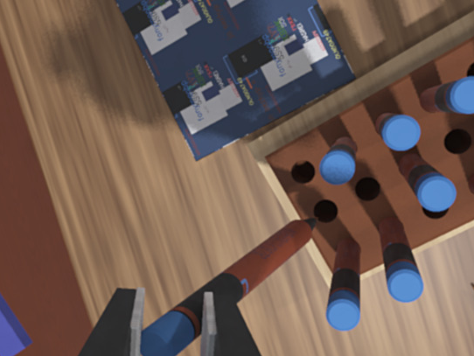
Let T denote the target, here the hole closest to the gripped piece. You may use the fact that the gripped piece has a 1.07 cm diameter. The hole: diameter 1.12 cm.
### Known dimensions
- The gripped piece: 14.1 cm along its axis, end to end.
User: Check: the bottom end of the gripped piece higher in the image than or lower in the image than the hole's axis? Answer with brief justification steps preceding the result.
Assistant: Leading end at x=316, y=218, hole at x=325, y=211
Gap along the axis ≈ 36.3 mm
Pushed straight in, it lands at x=321, y=206
Its miss has a component of 4.3 px toward the top of the picture
Scale that way ≈ 2.1 px/mm
Offset = 4.3 / 2.1 = 2.0 mm
=> Higher

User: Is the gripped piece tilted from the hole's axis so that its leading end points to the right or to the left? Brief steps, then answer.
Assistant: Leading end at x=316, y=218
50 mm back along its center line: x=275, y=250
If it were straight, that would be at x=308, y=238
The difference has a component of 33.0 px to the left
At about 2.84 px/mm, that's 33.0 / 2.84 = 11.6 mm
Its rear end leans asin(11.6 / 50) = 13° that way, so its leading end points to the right
=> Right

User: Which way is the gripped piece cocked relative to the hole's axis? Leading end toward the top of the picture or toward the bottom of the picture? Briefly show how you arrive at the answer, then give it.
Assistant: Leading end at x=316, y=218
50 mm back along its center line: x=275, y=250
If it were straight, that would be at x=308, y=238
The difference has a component of 14.9 px toward the bottom of the picture
At about 2.73 px/mm, that's 14.9 / 2.73 = 5.5 mm
Its rear end leans asin(5.5 / 50) = 6° that way, so its leading end points toward the top of the picture
=> Up

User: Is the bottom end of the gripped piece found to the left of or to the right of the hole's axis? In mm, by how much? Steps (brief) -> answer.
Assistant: Leading end at x=316, y=218, hole at x=325, y=211
Gap along the axis ≈ 36.3 mm
Pushed straight in, it lands at x=321, y=206
Its miss has a component of 4.4 px to the left
Scale that way ≈ 2.2 px/mm
Offset = 4.4 / 2.2 = 2.0 mm
=> Left, 2.0 mm

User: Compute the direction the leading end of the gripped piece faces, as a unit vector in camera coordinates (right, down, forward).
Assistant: [0.52, -0.25, 0.82]

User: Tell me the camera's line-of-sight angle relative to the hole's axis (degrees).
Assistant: 8°

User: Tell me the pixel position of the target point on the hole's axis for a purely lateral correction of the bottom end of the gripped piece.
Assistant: x=321, y=223

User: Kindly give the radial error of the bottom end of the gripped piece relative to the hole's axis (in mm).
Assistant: 2.9 mm
